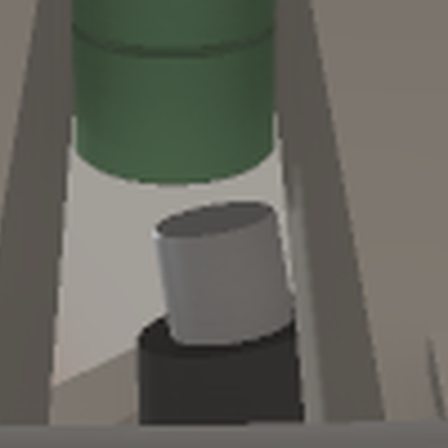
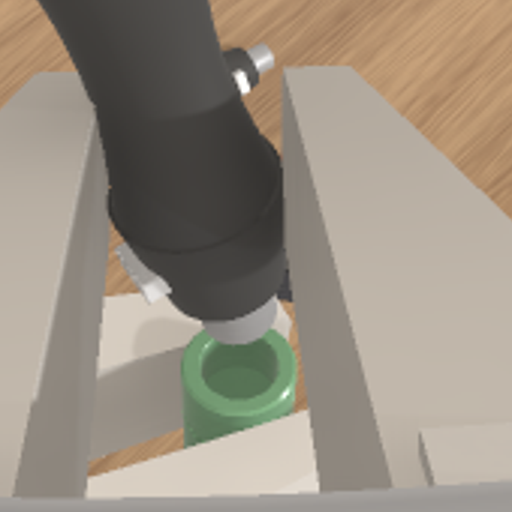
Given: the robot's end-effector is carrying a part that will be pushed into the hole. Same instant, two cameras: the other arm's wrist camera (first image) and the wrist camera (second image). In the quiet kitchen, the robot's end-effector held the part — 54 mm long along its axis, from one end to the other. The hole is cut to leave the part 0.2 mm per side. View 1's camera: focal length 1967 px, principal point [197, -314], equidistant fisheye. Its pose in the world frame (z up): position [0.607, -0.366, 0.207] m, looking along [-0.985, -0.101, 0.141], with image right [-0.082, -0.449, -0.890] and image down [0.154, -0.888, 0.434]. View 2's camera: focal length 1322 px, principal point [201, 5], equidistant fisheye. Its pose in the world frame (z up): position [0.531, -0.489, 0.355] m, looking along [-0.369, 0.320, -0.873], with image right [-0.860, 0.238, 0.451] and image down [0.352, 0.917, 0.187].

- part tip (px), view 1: [213, 219]
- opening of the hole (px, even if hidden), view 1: [174, 148]
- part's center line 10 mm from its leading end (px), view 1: [238, 358]
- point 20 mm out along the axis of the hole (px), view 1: [177, 414]
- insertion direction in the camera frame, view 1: [0.00, -0.99, -0.15]
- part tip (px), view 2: [240, 315]
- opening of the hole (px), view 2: [238, 365]
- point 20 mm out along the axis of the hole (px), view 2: [241, 260]
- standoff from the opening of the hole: 5.7 mm
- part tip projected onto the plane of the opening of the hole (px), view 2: [239, 343]
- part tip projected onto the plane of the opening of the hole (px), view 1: [213, 139]
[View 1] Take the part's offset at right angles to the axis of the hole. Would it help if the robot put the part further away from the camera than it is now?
No
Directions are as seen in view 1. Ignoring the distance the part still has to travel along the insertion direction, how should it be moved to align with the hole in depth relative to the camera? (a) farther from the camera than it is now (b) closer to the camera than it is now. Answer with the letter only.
b
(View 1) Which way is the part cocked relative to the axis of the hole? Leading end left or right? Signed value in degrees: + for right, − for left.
-10
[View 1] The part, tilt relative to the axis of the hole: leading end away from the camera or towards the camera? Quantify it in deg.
away, 10 degrees
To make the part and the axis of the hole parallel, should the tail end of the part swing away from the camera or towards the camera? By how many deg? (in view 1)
away, 10 degrees
